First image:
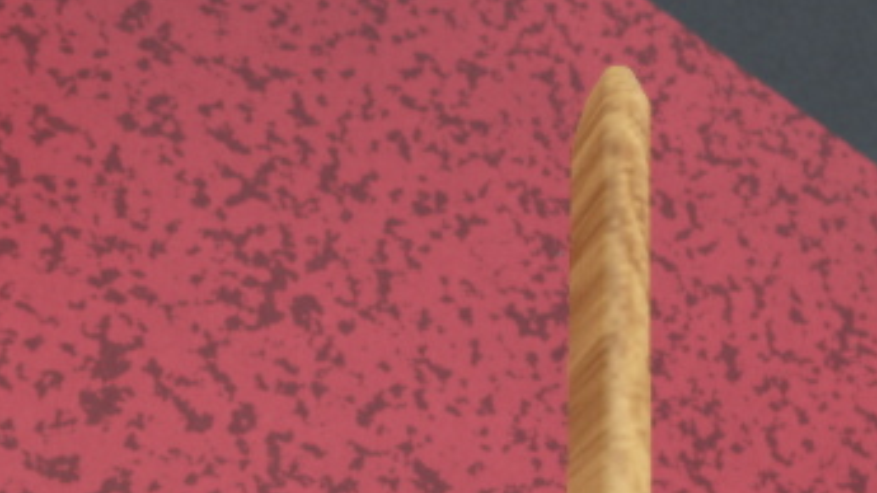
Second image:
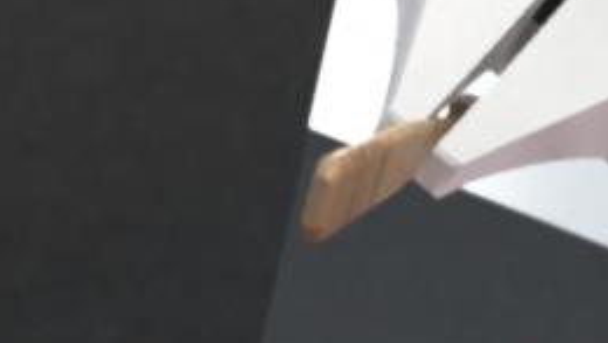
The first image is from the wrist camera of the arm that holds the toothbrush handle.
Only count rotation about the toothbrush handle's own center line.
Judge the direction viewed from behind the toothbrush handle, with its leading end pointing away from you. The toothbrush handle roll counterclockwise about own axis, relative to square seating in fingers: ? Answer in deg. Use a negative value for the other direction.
-20
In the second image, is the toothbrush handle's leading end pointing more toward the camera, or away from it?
Toward
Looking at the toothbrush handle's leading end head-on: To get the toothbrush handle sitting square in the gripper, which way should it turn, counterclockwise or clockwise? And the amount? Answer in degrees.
20° clockwise
